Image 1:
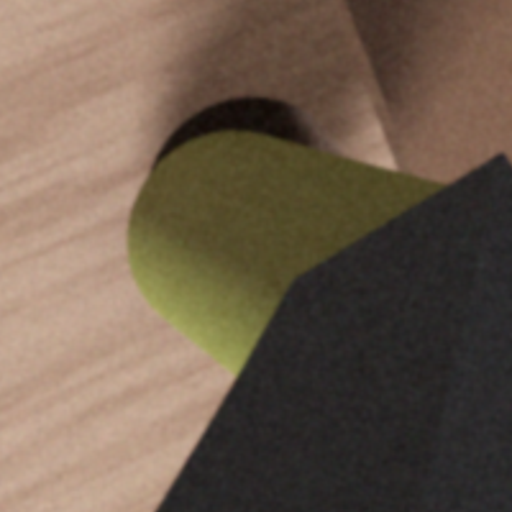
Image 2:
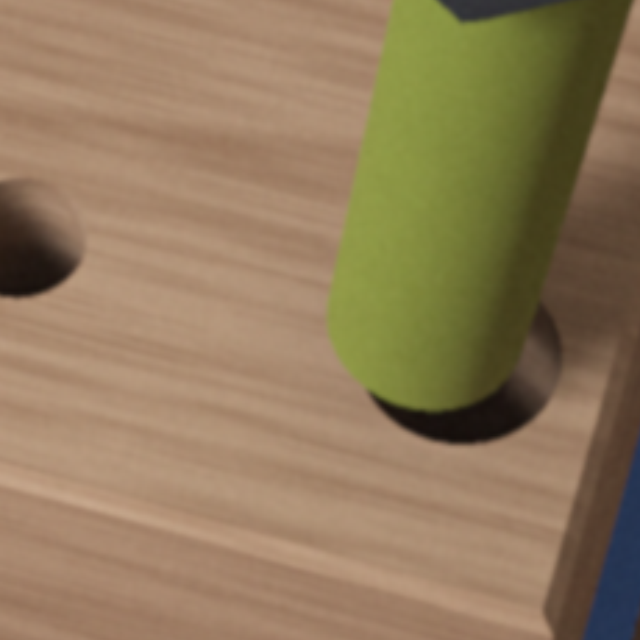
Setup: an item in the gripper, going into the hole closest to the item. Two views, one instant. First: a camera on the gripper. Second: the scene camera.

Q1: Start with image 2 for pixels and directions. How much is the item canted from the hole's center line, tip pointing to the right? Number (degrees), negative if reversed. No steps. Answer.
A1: -6
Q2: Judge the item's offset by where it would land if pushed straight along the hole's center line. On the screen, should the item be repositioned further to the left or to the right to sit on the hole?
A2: It should be repositioned further to the right.
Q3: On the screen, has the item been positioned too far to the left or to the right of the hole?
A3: It has been positioned too far to the left.
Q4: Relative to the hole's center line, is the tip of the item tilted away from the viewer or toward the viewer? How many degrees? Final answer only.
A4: 1 deg toward
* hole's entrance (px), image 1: (249, 199)
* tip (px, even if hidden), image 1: (227, 232)
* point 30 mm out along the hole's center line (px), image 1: (304, 255)
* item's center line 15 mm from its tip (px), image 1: (263, 250)
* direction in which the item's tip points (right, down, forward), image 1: [-0.40, 0.01, 0.91]
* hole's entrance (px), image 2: (459, 353)
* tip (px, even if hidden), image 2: (423, 330)
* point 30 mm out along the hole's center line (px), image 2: (470, 212)
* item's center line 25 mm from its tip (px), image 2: (455, 210)
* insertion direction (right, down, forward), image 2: [0.03, 0.55, 0.84]
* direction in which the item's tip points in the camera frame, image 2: [-0.08, 0.55, 0.83]
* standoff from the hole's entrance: 5 mm
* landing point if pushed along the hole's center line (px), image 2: (422, 353)
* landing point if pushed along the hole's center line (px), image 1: (219, 223)
